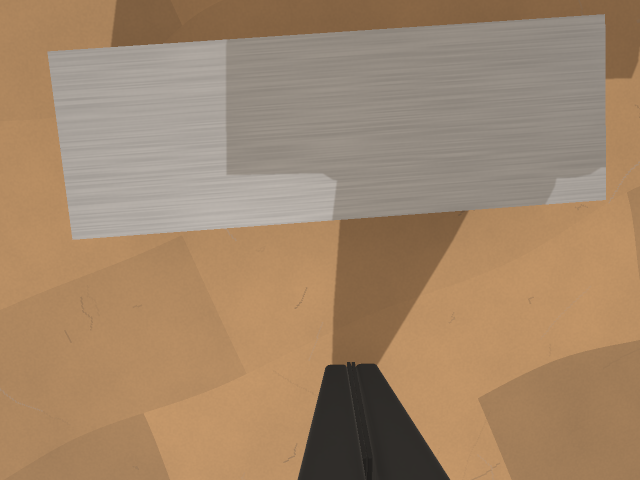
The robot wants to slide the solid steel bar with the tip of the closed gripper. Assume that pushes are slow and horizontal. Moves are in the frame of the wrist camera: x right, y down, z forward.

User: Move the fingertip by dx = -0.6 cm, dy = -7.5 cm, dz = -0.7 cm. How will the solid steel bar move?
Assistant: It slides along with almost no turn.
